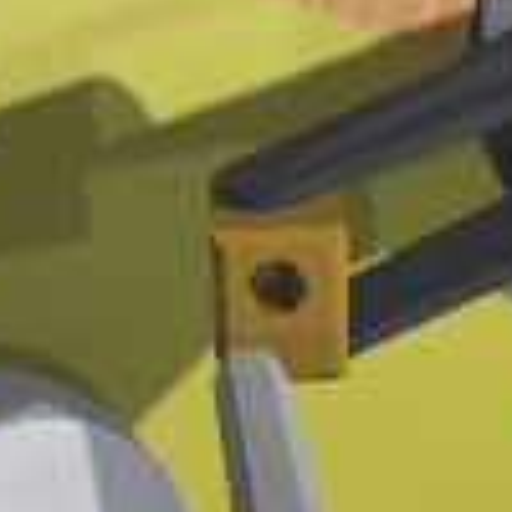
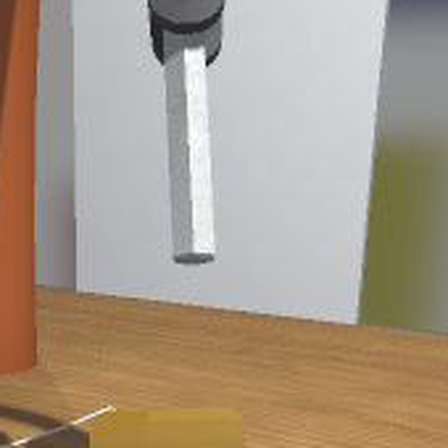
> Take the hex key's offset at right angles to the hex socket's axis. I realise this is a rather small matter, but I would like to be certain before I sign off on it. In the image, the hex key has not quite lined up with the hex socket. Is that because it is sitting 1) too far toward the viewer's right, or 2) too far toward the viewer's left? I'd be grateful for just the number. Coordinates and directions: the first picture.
2

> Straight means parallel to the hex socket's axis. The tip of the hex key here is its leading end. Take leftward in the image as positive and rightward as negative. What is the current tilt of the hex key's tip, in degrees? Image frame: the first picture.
4°

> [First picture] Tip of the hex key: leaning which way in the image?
Left

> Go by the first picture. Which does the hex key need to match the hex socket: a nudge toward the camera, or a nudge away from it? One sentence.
It needs a nudge away from the camera.

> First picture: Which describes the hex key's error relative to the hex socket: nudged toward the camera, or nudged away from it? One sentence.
It's nudged toward the camera.

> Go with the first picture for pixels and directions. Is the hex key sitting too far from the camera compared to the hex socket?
No
